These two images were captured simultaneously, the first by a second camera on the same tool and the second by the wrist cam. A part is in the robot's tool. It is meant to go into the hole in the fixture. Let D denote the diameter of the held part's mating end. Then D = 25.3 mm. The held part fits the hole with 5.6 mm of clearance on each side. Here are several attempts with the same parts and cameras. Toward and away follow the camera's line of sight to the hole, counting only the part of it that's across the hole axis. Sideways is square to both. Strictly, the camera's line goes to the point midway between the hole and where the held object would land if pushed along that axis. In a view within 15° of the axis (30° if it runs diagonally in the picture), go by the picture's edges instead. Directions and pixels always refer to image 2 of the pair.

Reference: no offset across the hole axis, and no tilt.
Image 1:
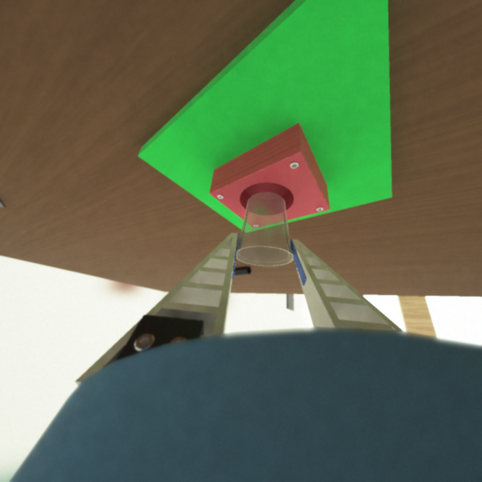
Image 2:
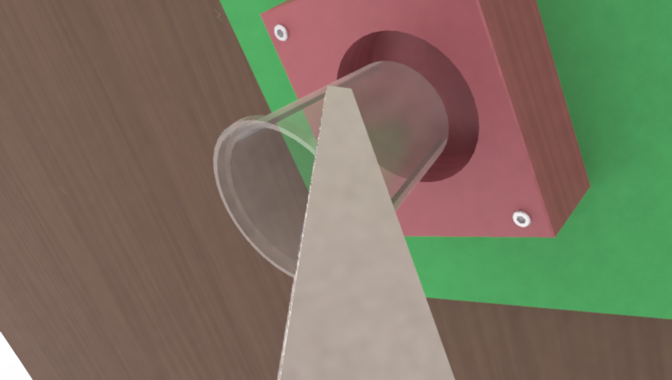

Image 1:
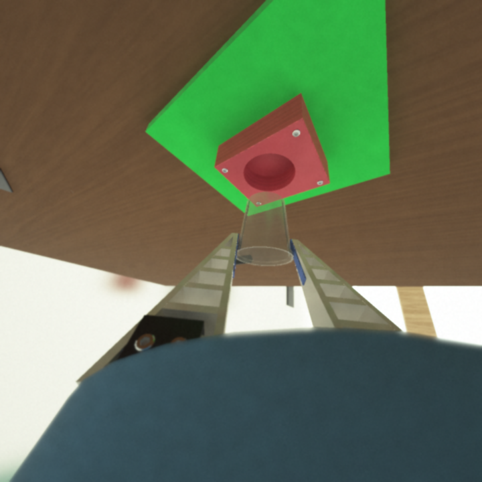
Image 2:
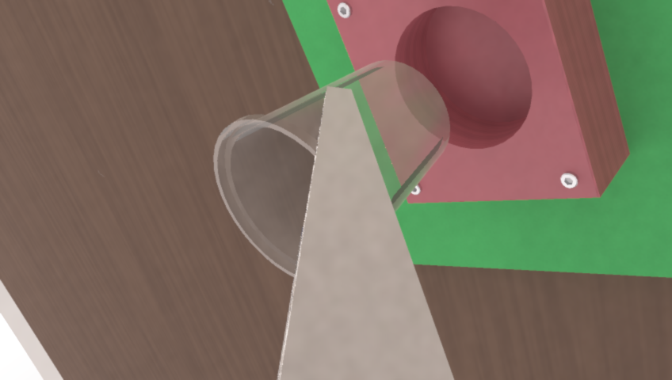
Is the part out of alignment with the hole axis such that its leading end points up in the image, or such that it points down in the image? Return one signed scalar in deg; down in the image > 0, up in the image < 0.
0

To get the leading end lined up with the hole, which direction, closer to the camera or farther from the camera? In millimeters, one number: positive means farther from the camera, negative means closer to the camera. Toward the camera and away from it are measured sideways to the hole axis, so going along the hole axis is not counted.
-0.3

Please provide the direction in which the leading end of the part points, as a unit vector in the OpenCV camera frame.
[0.60, -0.51, 0.62]

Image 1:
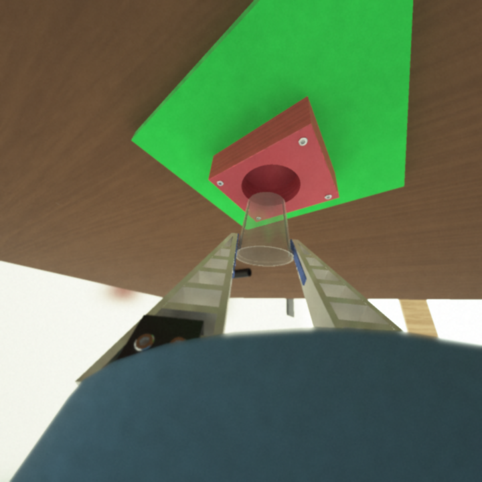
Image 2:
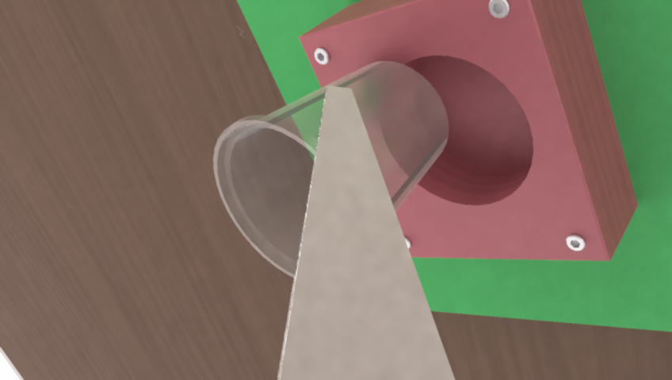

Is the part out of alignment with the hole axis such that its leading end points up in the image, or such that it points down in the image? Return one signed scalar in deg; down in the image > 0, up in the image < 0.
2

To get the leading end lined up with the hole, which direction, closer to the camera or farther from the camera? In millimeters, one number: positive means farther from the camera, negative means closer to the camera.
-4.0

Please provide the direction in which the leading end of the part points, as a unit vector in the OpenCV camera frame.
[0.59, -0.51, 0.63]

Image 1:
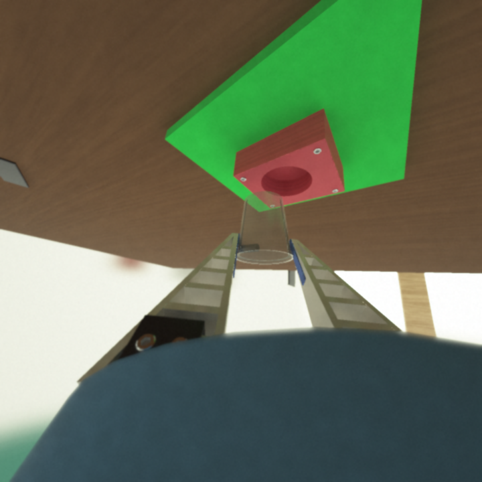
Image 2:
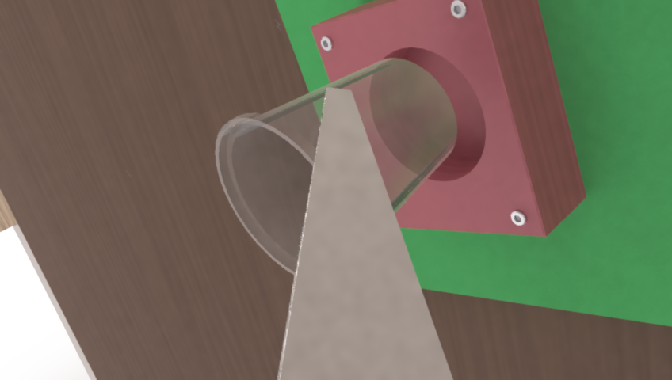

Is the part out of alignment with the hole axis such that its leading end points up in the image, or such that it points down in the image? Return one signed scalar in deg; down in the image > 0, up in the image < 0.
-3

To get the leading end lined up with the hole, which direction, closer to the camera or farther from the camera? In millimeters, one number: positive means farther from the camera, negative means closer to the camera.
17.5

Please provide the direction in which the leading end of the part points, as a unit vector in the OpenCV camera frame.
[0.66, -0.51, 0.55]

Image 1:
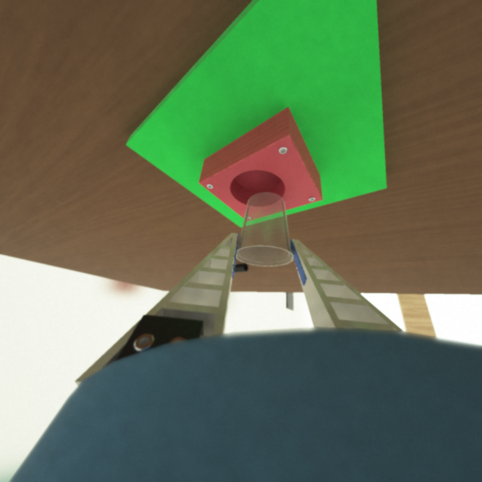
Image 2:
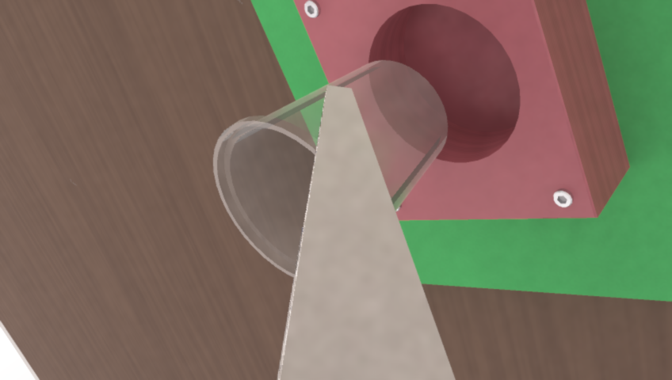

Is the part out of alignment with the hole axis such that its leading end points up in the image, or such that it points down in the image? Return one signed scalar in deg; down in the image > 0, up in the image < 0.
-1

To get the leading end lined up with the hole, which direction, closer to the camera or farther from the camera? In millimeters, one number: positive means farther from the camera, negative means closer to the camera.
-8.7

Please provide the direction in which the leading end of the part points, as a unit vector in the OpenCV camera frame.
[0.58, -0.52, 0.63]
